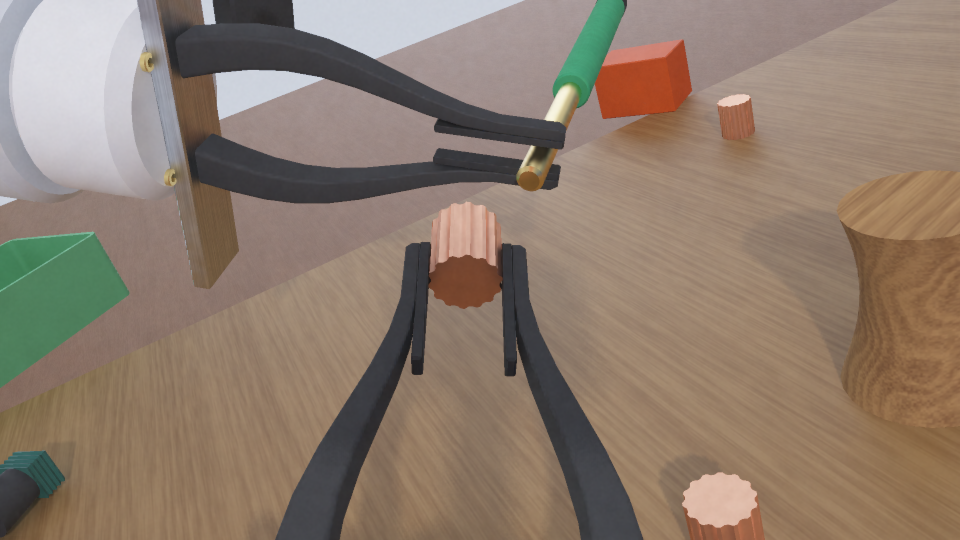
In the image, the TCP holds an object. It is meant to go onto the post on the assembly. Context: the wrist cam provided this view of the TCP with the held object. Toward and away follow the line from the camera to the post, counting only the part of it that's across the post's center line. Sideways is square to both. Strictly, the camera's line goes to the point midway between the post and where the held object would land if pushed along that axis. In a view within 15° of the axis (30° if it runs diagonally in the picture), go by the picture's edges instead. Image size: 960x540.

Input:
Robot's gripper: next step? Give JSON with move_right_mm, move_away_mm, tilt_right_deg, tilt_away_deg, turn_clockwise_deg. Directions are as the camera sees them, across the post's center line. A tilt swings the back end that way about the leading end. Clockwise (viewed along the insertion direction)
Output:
{"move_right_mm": 8.4, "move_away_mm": -6.3, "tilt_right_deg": -17, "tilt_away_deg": -1, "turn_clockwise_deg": 0}
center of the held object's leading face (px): (466, 229)
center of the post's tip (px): (529, 180)
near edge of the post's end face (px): (533, 172)
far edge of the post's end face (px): (525, 188)
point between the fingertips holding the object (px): (465, 250)
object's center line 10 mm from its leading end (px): (465, 257)
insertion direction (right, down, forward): [0.27, -0.57, 0.78]
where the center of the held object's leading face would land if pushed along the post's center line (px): (490, 184)
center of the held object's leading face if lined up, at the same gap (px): (507, 225)
